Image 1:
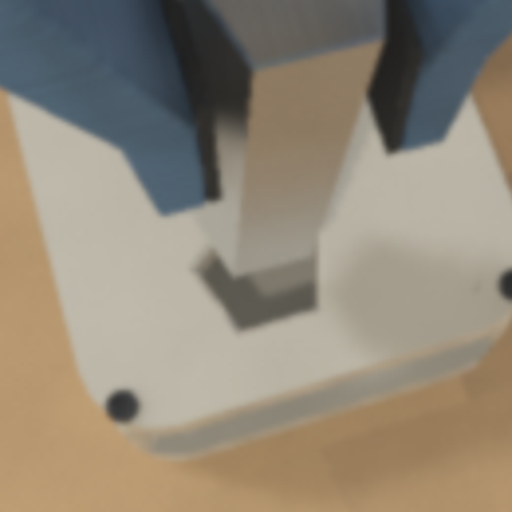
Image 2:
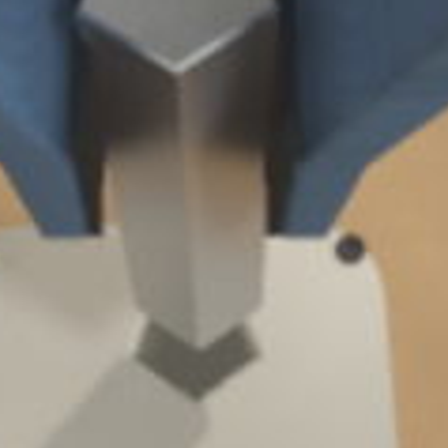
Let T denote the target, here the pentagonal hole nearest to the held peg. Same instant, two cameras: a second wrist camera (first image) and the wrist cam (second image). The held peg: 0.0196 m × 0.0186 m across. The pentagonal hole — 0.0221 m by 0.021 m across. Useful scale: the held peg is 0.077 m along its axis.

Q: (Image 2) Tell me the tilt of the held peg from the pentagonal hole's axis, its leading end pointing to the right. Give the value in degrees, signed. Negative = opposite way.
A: 4
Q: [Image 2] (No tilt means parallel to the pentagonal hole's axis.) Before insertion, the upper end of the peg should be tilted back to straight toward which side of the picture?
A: Right
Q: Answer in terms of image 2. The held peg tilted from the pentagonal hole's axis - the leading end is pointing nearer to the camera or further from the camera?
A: Nearer
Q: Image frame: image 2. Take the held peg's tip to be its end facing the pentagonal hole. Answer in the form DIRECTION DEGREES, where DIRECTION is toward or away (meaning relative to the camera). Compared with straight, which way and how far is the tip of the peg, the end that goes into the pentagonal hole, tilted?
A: toward 4
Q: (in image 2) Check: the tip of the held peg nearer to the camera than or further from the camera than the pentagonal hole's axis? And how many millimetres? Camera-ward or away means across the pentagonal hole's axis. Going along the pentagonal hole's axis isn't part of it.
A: 0 mm
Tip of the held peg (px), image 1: (257, 215)
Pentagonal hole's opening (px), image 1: (263, 267)
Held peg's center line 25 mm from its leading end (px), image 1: (265, 160)
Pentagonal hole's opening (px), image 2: (194, 336)
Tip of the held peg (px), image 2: (198, 289)
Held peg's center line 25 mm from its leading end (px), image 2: (193, 219)
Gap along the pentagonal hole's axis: 26 mm
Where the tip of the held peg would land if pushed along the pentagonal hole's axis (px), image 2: (194, 337)
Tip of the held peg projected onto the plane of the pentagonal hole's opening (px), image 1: (262, 266)
